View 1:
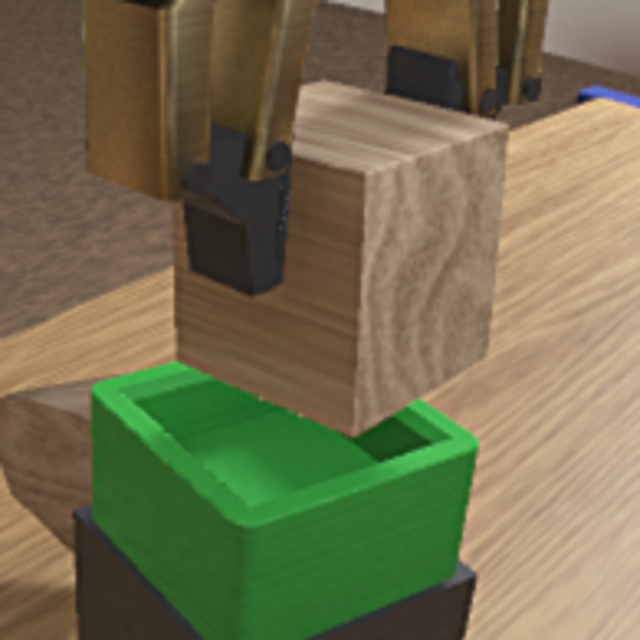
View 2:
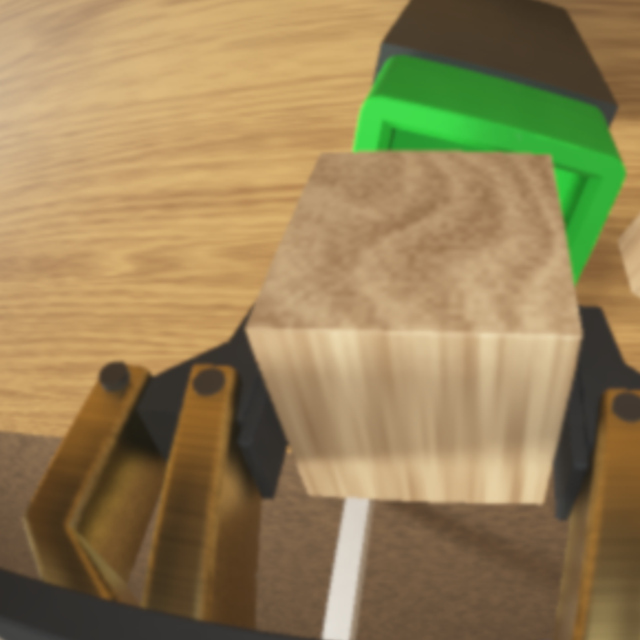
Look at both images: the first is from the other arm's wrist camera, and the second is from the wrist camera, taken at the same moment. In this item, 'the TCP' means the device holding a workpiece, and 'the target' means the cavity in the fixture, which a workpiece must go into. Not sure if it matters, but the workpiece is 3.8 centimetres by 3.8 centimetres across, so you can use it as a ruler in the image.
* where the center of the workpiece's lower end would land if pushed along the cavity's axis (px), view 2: (440, 211)
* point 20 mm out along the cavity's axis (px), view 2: (462, 300)
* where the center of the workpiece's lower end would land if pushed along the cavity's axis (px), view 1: (328, 415)
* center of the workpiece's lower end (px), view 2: (436, 242)
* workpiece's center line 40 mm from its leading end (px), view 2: (418, 420)

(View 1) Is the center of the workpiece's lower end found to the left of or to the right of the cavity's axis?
right

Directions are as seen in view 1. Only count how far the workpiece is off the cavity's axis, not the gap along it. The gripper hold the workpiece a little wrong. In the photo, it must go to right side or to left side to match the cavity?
Left side
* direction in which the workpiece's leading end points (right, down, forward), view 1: [0.01, 0.83, 0.55]
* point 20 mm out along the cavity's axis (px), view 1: (289, 309)
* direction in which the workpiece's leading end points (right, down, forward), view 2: [0.02, -0.73, 0.68]
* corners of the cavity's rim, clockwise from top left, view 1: (130, 391), (305, 344), (437, 435), (252, 497)
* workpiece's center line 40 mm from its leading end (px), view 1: (342, 133)
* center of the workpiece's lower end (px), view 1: (333, 360)

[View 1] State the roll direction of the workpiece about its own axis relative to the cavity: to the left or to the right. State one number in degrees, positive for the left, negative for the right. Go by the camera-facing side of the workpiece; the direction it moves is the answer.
-14
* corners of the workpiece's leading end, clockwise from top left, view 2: (321, 151), (550, 153), (531, 320), (347, 315)
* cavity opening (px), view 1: (282, 412)

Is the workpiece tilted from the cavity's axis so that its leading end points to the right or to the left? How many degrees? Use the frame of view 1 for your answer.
right, 3 degrees

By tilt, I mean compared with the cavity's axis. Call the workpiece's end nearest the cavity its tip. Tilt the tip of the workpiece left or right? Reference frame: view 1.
Left
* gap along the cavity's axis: 11.0 mm
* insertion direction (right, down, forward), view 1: [-0.03, 0.82, 0.57]
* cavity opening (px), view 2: (466, 238)

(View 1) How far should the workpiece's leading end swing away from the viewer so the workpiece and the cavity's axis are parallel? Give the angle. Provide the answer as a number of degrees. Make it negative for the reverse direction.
+1

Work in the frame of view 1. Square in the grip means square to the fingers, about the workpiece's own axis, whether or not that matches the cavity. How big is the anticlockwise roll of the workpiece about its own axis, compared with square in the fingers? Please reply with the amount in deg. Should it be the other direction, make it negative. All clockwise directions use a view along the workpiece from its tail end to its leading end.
+1

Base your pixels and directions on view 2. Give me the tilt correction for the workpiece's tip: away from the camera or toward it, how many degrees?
Away from the camera, 3°

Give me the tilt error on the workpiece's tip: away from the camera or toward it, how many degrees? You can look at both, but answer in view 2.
Toward the camera, 3°
